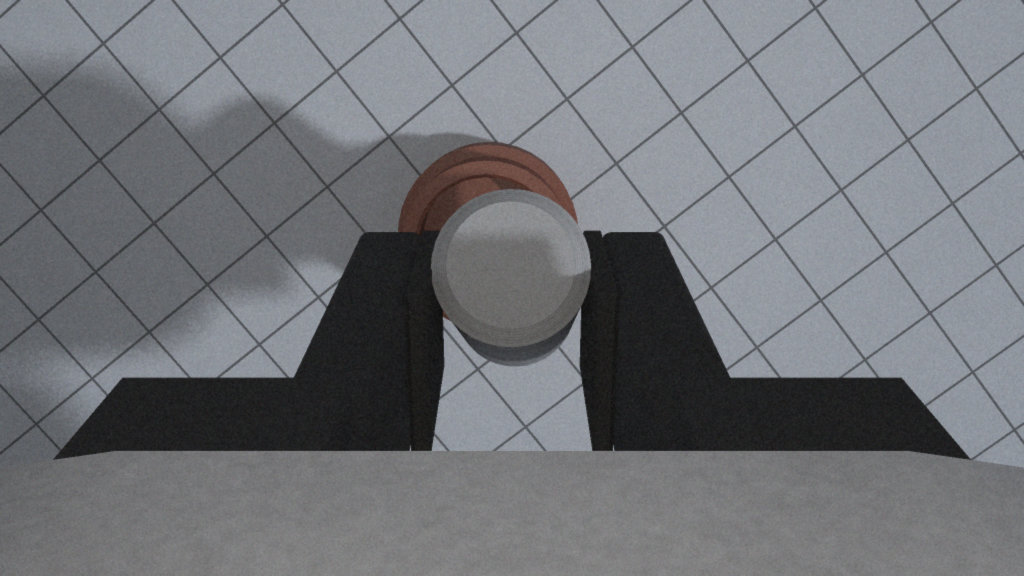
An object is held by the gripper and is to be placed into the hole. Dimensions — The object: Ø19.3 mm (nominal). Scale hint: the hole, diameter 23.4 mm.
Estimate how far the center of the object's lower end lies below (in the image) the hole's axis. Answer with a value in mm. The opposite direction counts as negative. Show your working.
Tip at [515, 308], hole at [486, 246]
Gap along the axis ≈ 8.8 mm
Pushed straight in, it lands at [515, 297]
Its miss has a component of 50.6 px toward the bottom of the picture
Scale that way ≈ 5.74 px/mm
Offset = 50.6 / 5.74 = 8.8 mm
Answer: 8.8
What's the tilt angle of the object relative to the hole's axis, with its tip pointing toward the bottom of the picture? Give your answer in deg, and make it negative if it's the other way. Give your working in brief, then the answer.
Tip at [515, 308]
30 mm back along its center line: [512, 281]
If it were straight, that would be at [515, 357]
The difference has a component of 72.6 px toward the top of the picture
At about 7.32 px/mm, that's 72.6 / 7.32 = 9.9 mm
Its rear end leans asin(9.9 / 30) = 19° that way, so its tip points toward the bottom of the picture
Answer: 19
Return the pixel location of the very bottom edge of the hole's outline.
[487, 313]
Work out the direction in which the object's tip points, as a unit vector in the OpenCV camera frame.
[0.02, 0.14, 0.99]
